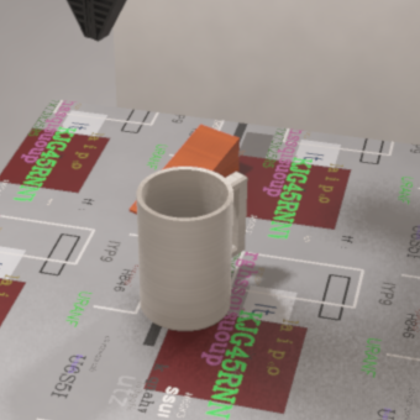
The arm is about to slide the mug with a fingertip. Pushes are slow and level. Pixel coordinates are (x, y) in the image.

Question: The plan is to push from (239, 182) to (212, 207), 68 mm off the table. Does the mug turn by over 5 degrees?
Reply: No
